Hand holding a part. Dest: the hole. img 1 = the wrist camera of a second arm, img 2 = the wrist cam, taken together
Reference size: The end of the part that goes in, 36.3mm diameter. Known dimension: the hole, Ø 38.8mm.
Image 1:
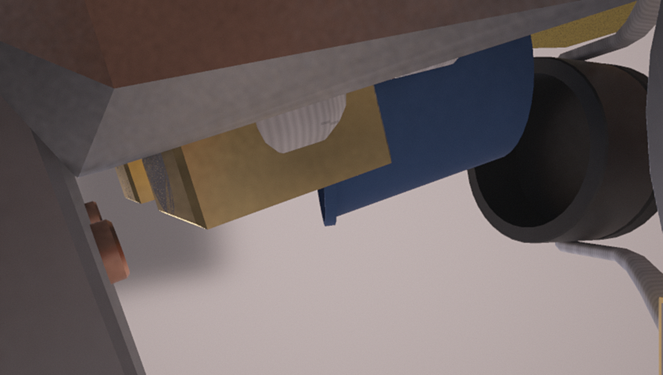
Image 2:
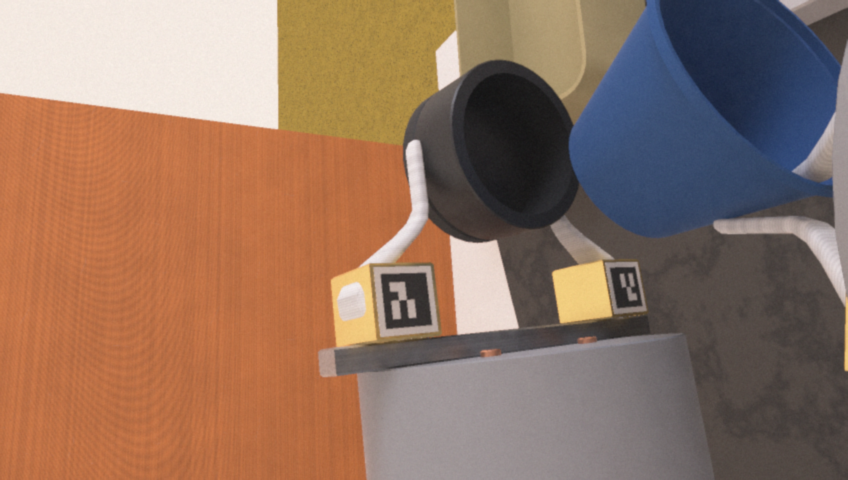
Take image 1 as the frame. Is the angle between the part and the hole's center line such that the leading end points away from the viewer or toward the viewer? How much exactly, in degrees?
toward, 14°
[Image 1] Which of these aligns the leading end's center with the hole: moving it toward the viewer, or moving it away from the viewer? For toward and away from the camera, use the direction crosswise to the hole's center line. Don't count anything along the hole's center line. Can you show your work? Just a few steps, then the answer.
Image 1: leading end at (488,73), hole at (522,151)
Image 2: leading end at (630,171), hole at (521,142)
Let g be the gap along the axis, d the offset away from image 1's camera, and s the offset downward in image 1
s ≈ -17.2 mm
In image 1 it looks 7.7 mm out along the axis: 0.73 g + 0.68 d + 0.06 s = 7.7
In image 2 it looks 17.4 mm across the axis (down is positive): -0.83 d - 0.56 s = 17.4
Solving: g = 20.7 mm, d = -9.4 mm
=> away
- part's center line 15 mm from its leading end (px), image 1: (419,80)
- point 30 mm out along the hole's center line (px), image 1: (418,147)
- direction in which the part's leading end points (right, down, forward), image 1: [0.99, -0.12, 0.05]
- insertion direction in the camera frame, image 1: [0.94, 0.00, 0.33]
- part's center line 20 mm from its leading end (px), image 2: (694,123)
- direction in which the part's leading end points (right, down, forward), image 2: [-0.39, 0.43, 0.81]
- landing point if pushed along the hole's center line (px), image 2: (566,191)
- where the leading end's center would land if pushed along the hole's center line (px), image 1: (563,80)
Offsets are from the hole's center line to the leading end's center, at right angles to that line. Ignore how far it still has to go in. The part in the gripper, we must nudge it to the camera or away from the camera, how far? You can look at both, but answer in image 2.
To the camera, 10.2 mm.
